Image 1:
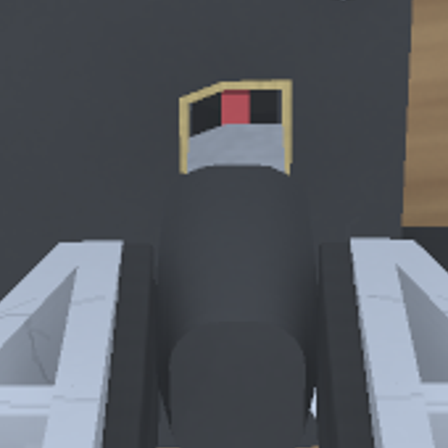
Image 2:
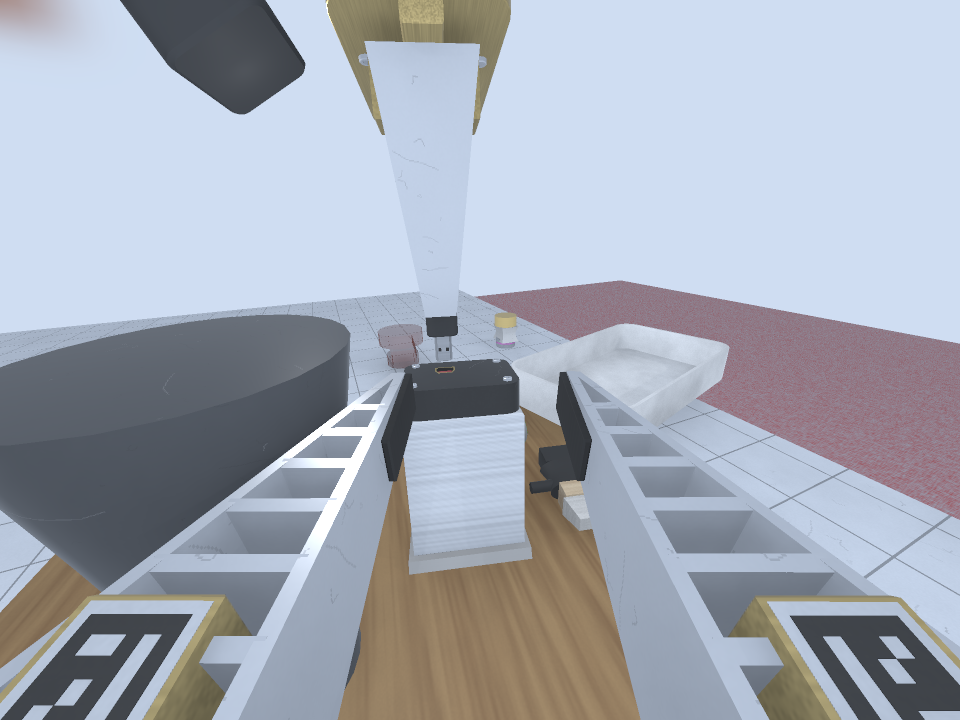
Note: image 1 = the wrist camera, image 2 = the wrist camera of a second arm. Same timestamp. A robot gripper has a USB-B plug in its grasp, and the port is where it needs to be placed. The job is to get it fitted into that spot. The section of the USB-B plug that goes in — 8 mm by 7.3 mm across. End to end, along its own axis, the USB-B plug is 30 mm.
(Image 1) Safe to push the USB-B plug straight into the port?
Yes. It's lined up and straight, so guide it straight in.
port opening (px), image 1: [235, 134]
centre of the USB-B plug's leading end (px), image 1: [235, 167]
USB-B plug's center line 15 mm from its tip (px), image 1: [236, 270]
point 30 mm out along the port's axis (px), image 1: [237, 348]
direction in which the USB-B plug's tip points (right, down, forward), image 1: [0.01, -0.49, 0.87]
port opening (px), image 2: [445, 370]
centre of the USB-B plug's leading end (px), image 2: [444, 359]
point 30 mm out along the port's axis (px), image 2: [440, 308]
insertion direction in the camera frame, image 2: [0.04, 0.96, 0.28]
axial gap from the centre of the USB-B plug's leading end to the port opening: 5.5 mm
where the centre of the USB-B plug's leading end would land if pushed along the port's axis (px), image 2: [445, 370]
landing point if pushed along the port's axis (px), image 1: [235, 134]
